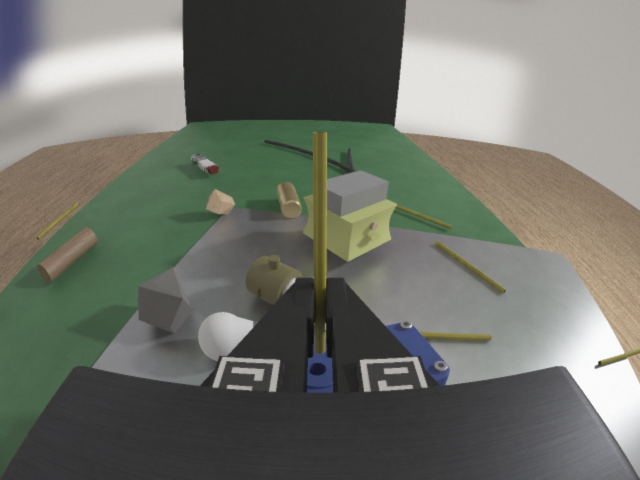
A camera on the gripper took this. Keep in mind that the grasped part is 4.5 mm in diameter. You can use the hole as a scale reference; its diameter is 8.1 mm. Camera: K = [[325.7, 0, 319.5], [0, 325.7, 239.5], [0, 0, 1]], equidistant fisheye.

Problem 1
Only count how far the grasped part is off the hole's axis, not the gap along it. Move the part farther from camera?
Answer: No
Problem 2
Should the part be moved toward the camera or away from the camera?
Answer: toward the camera
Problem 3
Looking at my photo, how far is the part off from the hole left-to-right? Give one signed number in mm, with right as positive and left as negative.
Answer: +1 mm
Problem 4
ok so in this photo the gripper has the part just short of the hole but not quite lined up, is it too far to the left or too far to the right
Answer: too far to the right
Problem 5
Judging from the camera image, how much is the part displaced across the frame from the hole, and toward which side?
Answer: 1 mm toward the right
